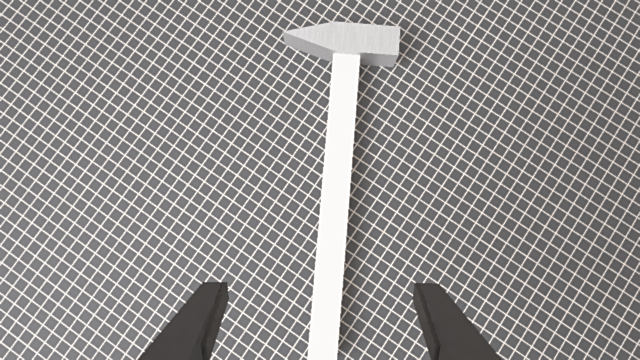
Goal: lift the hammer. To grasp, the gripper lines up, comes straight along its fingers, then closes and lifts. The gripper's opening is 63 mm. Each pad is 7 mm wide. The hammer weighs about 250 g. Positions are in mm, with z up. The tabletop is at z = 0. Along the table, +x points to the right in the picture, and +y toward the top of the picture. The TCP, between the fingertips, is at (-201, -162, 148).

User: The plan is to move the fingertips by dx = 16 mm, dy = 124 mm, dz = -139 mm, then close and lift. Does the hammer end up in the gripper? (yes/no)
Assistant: yes

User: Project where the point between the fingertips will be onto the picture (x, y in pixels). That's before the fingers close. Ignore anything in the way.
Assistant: (343, 83)

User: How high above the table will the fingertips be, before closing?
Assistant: 8 mm

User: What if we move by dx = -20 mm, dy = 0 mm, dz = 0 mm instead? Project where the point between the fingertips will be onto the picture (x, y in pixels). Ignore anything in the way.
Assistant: (263, 291)

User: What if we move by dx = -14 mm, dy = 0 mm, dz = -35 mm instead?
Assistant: (287, 278)
